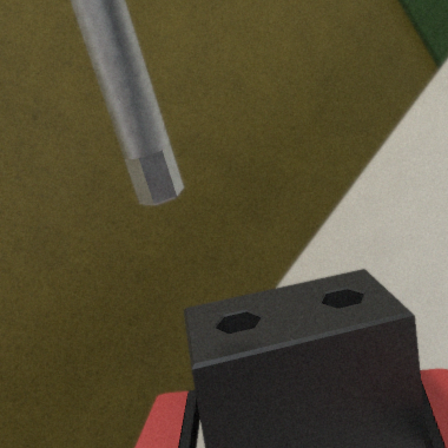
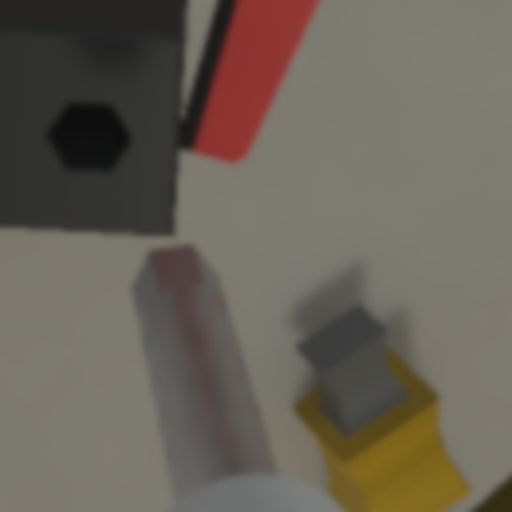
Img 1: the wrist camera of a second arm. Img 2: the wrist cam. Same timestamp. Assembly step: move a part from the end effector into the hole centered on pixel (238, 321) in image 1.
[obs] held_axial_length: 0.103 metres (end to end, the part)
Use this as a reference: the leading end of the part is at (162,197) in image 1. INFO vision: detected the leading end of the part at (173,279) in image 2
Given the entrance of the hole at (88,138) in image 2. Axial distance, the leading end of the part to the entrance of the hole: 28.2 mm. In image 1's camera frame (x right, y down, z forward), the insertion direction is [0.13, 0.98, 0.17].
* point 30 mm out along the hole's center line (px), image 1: (216,181)
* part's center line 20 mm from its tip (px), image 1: (131,101)
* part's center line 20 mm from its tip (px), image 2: (198,374)
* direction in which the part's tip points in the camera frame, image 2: [-0.15, -0.27, 0.95]
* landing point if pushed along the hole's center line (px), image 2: (179,160)
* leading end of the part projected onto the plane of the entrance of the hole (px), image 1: (185,328)

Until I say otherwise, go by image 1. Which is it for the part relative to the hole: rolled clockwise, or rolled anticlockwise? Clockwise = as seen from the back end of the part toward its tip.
anticlockwise

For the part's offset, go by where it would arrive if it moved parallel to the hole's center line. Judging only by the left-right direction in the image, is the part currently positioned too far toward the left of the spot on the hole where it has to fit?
Yes

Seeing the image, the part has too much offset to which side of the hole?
The left

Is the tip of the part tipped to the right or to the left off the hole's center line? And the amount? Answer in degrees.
7.7 degrees right

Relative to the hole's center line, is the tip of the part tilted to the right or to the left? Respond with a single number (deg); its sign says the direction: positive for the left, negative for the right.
-7.7

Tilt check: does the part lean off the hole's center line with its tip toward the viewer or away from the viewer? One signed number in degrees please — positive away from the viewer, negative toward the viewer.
3.5

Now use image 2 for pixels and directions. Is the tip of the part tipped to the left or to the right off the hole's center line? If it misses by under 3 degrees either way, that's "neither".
left

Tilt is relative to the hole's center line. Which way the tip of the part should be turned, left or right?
It should be turned to the right.
